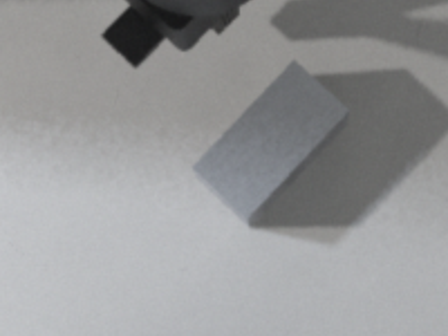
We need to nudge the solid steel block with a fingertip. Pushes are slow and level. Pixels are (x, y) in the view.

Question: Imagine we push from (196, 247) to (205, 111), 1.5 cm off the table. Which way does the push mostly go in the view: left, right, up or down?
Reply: up

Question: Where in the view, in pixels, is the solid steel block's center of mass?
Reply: (271, 145)

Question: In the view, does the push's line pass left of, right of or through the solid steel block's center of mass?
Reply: Left of it

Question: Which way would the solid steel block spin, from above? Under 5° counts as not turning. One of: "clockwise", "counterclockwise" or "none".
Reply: clockwise
